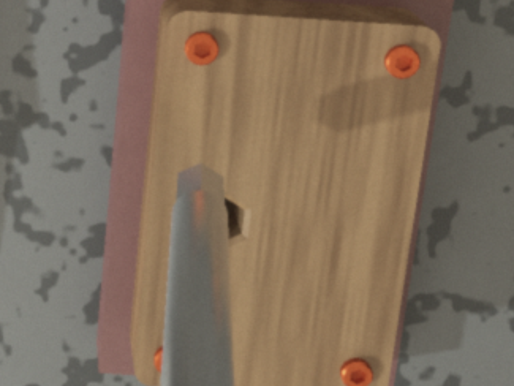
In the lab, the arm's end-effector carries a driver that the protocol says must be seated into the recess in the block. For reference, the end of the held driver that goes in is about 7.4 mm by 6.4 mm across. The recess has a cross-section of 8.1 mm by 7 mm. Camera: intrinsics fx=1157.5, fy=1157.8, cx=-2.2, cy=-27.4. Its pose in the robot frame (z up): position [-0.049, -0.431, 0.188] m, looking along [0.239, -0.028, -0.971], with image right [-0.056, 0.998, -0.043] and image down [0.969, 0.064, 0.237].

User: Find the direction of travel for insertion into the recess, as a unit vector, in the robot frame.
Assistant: [0.00, 0.00, -1.00]

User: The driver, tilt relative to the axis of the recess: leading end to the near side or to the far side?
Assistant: Far side

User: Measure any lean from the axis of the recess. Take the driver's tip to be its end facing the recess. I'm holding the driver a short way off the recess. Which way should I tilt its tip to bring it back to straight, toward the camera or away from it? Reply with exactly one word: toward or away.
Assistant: toward

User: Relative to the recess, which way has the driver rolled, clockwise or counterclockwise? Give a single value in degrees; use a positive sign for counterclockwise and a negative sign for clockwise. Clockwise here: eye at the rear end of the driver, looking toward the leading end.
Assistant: 2.3

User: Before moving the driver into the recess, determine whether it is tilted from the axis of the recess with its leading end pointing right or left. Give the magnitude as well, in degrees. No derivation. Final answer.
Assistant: Right, 6.9°

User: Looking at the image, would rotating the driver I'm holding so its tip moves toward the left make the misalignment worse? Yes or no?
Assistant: No

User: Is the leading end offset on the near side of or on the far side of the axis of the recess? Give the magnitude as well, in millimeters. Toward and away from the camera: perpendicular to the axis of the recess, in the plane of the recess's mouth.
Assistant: Near side, 14.0 mm

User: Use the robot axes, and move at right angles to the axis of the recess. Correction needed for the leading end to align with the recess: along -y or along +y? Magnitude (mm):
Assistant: +y, 6.5 mm

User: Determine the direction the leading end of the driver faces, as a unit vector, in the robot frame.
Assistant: [0.00, 0.13, -0.99]

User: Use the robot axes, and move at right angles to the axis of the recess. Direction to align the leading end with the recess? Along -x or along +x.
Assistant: +x
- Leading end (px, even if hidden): (200, 185)
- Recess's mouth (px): (221, 222)
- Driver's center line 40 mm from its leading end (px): (198, 334)
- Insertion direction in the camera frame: [0.04, -0.24, 0.97]
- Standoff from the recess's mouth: 14.9 mm
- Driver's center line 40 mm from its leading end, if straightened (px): (246, 339)
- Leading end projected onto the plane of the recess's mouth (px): (187, 145)
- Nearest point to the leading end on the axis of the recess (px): (236, 268)
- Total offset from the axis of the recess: 14.0 mm
